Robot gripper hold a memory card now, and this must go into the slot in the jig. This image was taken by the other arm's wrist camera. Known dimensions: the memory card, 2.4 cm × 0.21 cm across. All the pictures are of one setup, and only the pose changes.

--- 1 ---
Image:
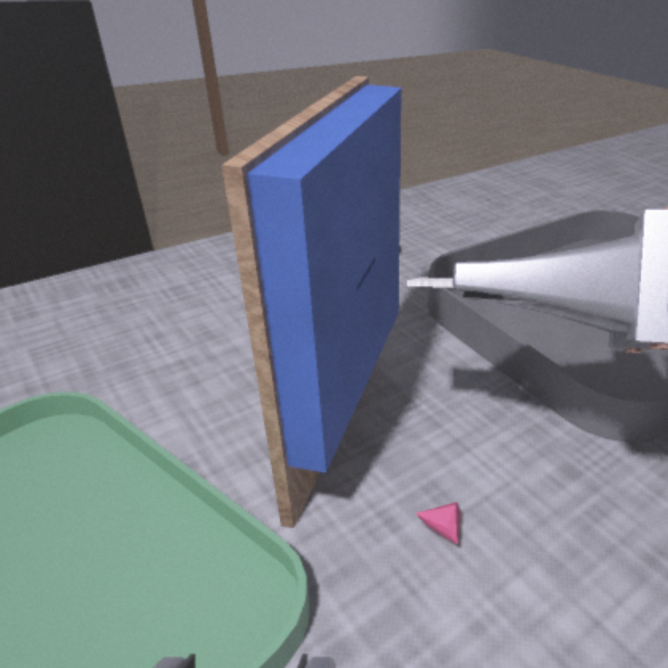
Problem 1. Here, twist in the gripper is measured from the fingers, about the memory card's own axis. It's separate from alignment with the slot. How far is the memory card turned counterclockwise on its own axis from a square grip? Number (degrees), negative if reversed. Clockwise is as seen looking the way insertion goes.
+10
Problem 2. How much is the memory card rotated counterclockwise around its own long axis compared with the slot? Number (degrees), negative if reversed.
-26
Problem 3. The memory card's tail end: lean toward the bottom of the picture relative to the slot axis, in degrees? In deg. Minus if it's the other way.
-7
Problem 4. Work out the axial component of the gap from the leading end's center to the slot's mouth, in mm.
18.2

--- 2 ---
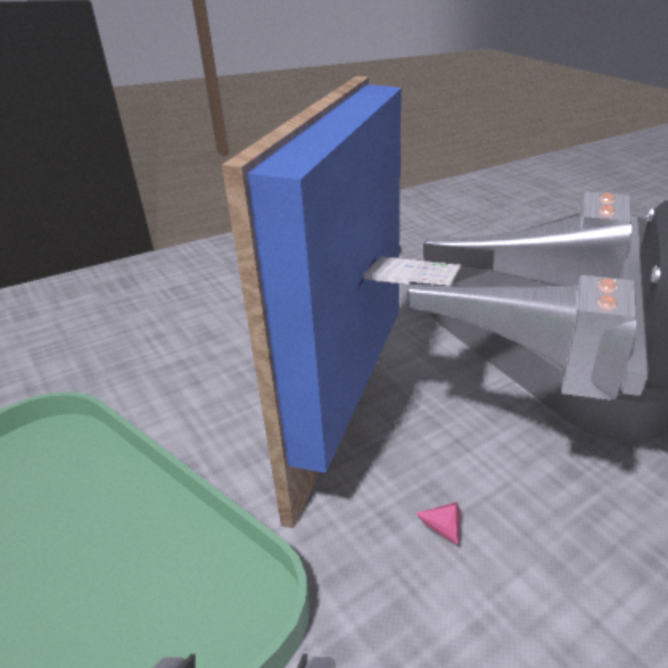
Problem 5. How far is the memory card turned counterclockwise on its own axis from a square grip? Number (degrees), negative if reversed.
-22
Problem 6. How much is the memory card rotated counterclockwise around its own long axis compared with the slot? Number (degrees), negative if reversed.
-11
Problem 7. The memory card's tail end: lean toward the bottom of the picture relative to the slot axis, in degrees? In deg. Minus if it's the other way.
-1
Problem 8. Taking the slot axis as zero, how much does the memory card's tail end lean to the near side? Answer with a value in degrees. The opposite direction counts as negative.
+1
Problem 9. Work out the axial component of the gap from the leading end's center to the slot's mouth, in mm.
1.4
